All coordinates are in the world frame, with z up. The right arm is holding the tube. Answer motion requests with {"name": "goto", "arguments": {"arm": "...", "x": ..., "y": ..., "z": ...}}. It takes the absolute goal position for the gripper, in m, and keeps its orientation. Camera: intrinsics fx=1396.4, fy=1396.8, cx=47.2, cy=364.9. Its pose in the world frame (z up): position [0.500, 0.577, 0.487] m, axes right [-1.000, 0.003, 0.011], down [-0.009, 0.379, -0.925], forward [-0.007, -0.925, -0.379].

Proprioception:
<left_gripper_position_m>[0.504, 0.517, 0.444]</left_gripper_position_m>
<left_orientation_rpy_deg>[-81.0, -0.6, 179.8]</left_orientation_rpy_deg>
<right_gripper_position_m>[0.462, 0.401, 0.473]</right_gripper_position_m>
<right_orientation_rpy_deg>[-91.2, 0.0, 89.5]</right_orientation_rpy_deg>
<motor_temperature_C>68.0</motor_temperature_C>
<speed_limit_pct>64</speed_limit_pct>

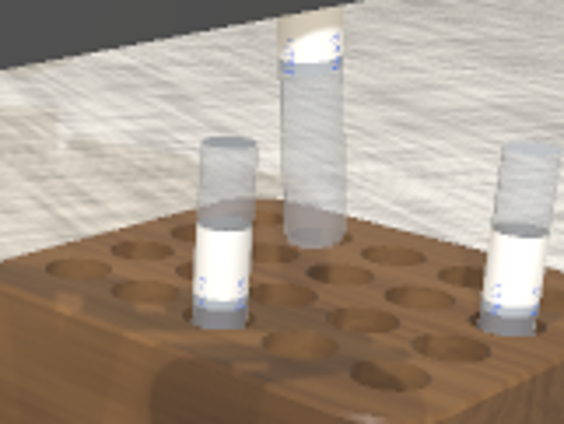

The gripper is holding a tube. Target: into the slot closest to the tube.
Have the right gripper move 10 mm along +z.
{"name": "goto", "arguments": {"arm": "right", "x": 0.462, "y": 0.401, "z": 0.483}}
